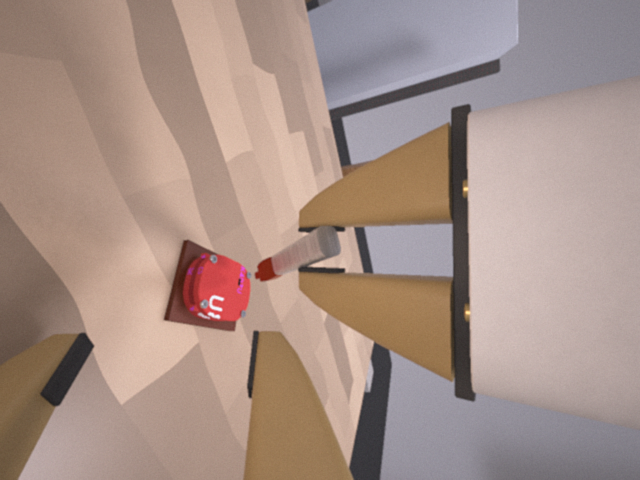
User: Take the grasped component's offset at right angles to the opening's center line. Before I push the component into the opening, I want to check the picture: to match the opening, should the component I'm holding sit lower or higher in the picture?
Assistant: lower

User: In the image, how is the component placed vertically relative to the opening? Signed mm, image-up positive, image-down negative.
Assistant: +3 mm

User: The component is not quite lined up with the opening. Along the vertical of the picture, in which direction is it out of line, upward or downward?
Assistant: Upward

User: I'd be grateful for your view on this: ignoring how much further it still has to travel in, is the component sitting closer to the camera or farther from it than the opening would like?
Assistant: closer

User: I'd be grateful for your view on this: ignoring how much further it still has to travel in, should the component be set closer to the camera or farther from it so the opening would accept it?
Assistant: farther

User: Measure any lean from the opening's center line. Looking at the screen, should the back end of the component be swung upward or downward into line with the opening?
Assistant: downward

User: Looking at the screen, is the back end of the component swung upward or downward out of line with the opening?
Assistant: upward

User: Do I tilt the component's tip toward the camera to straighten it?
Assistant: Yes.

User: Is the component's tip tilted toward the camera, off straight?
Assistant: No.
